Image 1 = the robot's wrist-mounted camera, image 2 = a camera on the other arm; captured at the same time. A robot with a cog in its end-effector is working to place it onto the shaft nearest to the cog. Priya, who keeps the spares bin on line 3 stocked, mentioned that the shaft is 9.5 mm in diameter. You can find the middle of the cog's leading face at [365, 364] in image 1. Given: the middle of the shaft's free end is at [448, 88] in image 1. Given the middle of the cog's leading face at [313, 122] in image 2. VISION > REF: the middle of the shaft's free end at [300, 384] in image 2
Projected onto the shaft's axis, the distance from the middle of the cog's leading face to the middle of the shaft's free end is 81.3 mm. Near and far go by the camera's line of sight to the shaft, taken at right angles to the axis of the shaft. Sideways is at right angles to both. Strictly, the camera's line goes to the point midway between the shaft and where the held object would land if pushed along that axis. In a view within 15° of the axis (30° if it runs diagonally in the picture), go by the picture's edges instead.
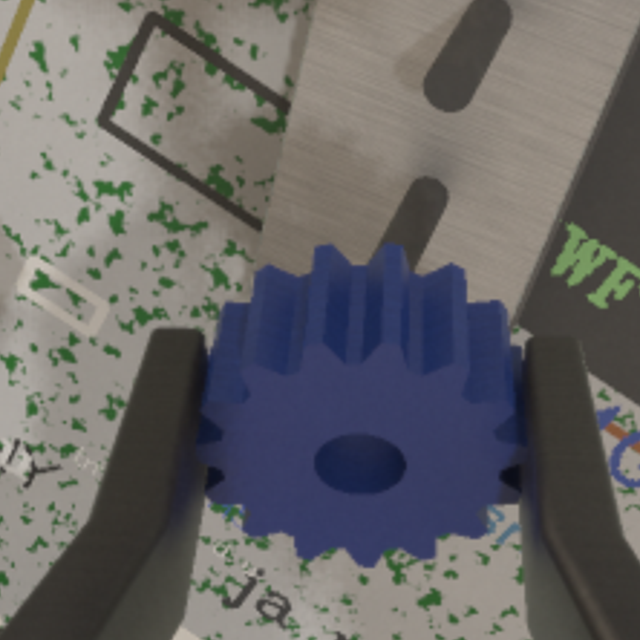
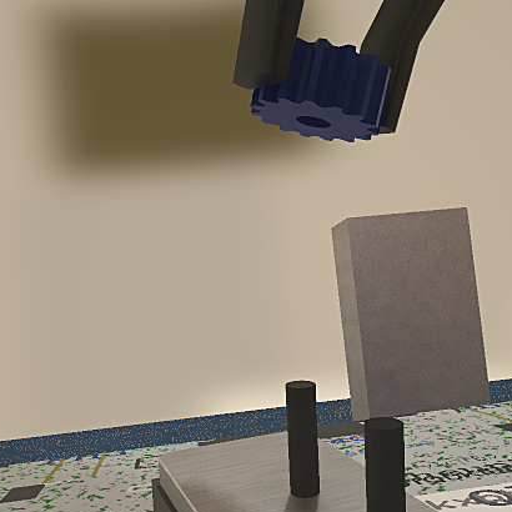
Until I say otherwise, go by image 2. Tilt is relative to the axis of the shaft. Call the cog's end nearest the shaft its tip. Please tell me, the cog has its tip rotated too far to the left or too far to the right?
Too far to the left.
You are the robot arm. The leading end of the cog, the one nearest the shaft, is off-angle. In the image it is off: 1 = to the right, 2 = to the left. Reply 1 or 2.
2
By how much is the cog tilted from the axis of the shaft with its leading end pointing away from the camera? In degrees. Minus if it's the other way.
-5
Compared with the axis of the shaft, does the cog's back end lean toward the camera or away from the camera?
Away
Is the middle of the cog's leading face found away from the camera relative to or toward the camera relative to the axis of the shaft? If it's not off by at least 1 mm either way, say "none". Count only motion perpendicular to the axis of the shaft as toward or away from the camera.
Away
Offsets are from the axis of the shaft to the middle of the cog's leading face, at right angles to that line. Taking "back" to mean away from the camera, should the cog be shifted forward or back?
forward
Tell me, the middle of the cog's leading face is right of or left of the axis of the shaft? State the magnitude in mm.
7.4 mm right
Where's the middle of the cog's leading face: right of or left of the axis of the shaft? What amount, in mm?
7.4 mm right
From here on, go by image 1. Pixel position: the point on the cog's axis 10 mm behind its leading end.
[362, 420]
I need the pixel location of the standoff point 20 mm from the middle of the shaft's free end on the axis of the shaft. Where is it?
[420, 137]
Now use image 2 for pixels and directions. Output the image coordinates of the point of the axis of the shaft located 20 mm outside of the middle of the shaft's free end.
[297, 321]
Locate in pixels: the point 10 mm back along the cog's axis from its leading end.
[320, 89]
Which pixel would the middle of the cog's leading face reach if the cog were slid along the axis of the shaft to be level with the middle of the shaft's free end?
[323, 379]
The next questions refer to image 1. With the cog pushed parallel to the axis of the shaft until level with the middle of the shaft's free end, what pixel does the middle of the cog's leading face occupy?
[495, 100]
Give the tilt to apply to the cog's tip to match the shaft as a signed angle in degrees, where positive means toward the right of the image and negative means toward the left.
+16°
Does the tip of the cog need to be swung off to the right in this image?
Yes.
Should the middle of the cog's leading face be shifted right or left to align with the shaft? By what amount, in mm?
8.6 mm left
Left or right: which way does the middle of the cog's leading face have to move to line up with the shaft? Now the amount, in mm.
8.6 mm left
